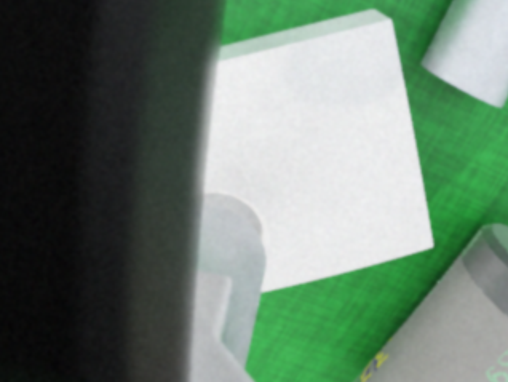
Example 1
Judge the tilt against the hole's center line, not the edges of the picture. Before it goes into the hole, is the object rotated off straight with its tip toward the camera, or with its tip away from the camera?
It's rotated with its tip away from the camera.
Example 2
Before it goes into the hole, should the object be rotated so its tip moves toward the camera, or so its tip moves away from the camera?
It should be rotated so its tip moves toward the camera.
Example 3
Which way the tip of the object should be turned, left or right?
It should be turned to the left.
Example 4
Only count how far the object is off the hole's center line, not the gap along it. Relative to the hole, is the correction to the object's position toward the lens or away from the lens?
Away from the lens
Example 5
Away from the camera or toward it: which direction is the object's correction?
Away from the camera.
